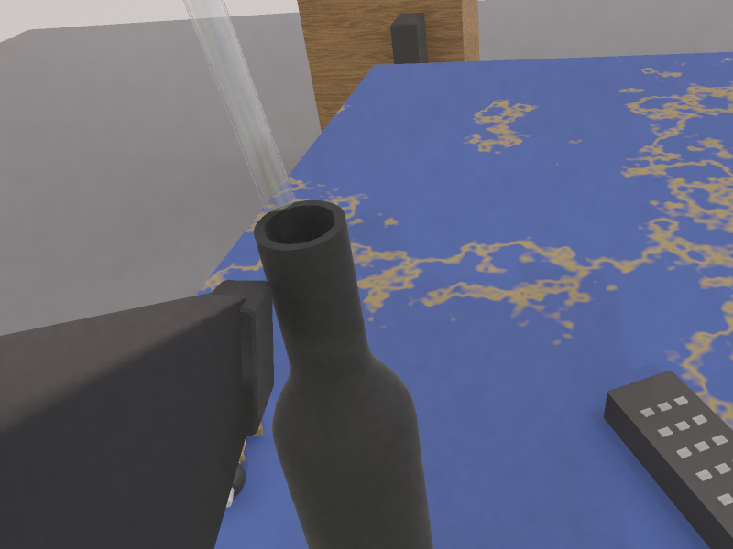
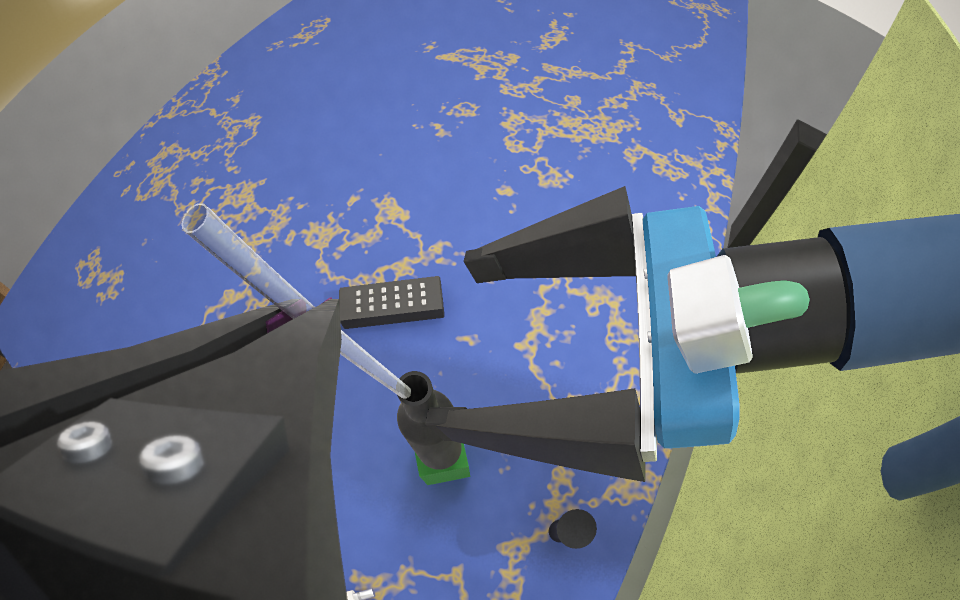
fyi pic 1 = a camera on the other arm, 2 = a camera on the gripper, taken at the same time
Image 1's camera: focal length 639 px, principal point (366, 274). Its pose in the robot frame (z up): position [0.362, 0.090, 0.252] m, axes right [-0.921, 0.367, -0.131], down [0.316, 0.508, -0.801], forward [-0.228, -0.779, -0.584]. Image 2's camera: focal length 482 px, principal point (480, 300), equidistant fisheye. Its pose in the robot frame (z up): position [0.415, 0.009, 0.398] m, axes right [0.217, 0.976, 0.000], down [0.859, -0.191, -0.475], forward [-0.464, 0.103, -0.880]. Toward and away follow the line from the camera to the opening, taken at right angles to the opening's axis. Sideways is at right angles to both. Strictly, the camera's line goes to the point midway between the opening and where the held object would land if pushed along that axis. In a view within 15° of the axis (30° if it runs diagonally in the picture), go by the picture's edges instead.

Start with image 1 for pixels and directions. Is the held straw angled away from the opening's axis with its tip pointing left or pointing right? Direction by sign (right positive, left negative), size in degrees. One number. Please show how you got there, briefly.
Tip at (279, 203)
30 mm back along its center line: (214, 30)
If it were straight, that would be at (237, 28)
The difference has a component of 22.9 px left
At about 6.72 px/mm, that's 22.9 / 6.72 = 3.4 mm
Its tail end leans asin(3.4 / 30) = 7° that way, so its tip points right
=> 7
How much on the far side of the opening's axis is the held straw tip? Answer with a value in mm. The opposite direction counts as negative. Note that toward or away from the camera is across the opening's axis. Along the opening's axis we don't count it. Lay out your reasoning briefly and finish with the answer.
Image 1: tip at (279, 203), opening at (299, 223)
Image 2: tip at (404, 392), opening at (413, 388)
Let g be the gap along the axis, d the offset away from image 1's camera, and s the offset to the right in image 1
s ≈ -2.5 mm
In image 1 it looks 4.2 mm out along the axis: 0.86 g + 0.5 d + 0.01 s = 4.2
In image 2 it looks -4.3 mm across the axis (right is positive): -0.93 d + 0.36 s = -4.3
Solving: g = 2.8 mm, d = 3.7 mm
=> 3.7
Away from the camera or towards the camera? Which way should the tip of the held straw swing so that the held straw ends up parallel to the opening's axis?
away
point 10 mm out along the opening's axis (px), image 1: (288, 172)
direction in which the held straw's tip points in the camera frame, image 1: [0.26, 0.82, 0.50]
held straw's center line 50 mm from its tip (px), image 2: (368, 364)
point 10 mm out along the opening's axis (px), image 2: (410, 380)
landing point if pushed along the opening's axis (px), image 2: (405, 393)
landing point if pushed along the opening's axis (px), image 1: (283, 216)
